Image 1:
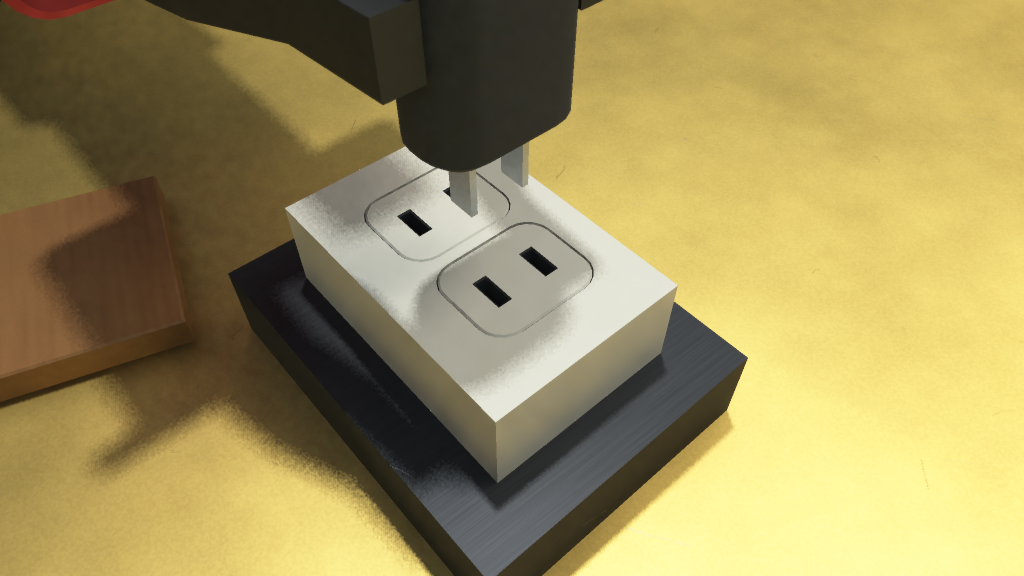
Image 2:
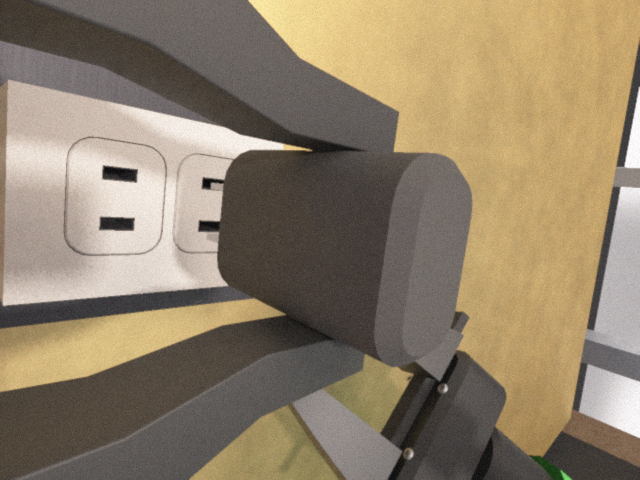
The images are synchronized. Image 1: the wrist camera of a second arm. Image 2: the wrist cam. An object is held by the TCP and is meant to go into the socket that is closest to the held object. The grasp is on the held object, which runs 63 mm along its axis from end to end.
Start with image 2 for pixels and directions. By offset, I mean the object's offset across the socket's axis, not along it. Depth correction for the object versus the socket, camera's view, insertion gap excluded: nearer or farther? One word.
farther
